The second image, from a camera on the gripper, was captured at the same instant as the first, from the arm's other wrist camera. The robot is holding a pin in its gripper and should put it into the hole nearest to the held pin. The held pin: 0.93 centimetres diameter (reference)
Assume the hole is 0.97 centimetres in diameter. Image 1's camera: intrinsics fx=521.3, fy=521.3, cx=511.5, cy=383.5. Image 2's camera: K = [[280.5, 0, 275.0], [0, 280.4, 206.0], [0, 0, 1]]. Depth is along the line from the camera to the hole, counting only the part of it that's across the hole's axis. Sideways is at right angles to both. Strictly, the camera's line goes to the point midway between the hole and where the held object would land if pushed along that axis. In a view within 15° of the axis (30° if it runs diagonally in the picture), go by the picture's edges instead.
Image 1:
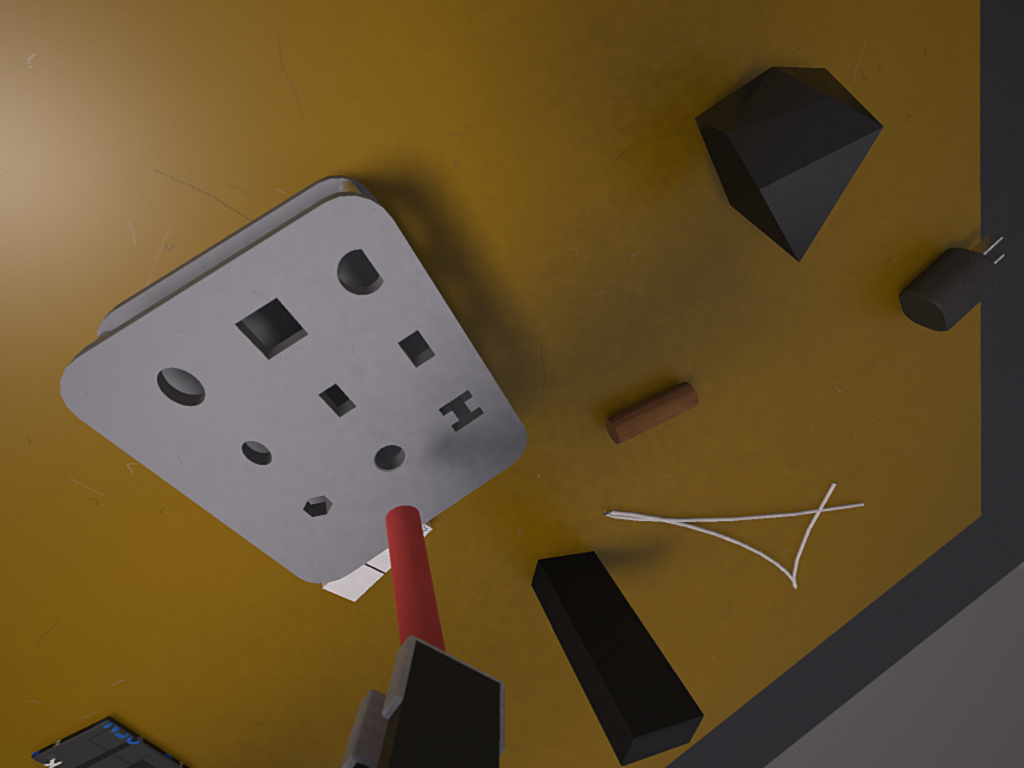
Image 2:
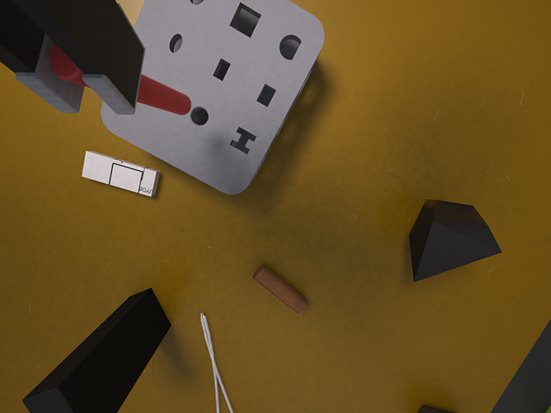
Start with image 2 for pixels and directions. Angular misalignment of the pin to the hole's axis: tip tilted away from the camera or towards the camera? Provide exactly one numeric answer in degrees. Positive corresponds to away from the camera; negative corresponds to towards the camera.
-6.7

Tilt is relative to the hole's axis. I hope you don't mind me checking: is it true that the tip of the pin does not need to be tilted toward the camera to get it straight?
Yes

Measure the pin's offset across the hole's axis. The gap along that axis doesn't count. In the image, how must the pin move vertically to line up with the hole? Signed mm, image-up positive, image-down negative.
-1.5 mm
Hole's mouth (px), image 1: x=390, y=458
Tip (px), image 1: x=402, y=515
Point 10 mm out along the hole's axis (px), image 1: x=396, y=477
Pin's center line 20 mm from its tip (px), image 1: x=411, y=576
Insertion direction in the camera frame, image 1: [-0.36, -0.46, 0.81]
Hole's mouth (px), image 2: x=199, y=116
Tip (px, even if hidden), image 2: x=182, y=104
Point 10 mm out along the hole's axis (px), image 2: x=194, y=113
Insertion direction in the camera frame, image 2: [0.01, -0.19, 0.98]
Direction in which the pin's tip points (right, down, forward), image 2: [0.14, -0.18, 0.97]
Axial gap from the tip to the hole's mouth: 27.9 mm
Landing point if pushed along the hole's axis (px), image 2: x=199, y=113
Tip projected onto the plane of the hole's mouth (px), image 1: x=386, y=457

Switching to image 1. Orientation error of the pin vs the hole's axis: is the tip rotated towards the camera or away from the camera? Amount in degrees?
5.1 degrees towards

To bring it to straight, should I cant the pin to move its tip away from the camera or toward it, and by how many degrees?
Tip away from the camera, 5.1°

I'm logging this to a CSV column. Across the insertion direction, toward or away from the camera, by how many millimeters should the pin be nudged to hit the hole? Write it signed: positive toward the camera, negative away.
-1.0
